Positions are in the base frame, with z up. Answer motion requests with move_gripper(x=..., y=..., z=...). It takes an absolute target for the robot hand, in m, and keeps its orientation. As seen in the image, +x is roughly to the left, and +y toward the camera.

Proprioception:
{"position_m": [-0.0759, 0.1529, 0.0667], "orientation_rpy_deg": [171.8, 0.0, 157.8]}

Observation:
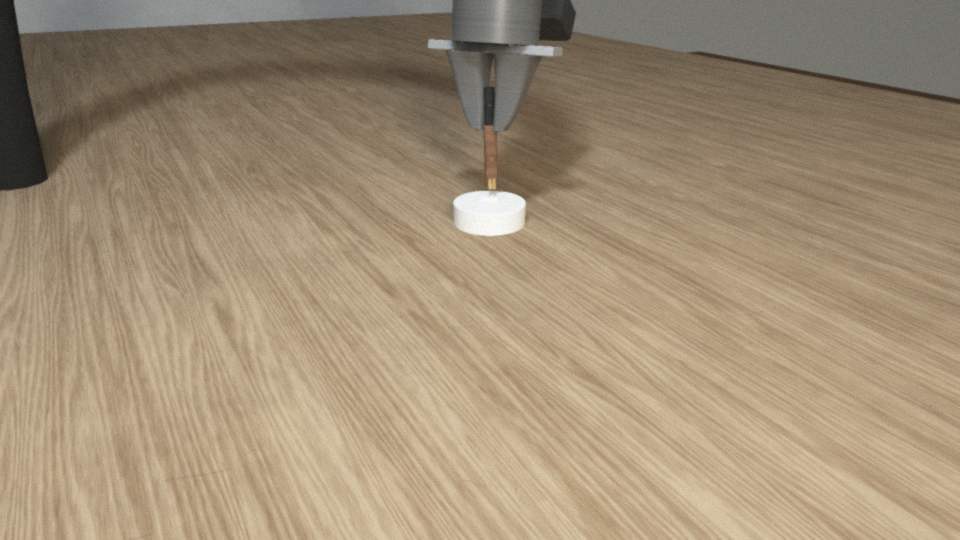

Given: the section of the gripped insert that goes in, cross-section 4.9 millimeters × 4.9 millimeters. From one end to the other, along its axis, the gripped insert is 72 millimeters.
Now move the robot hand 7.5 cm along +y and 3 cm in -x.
move_gripper(x=-0.1059, y=0.2279, z=0.0667)
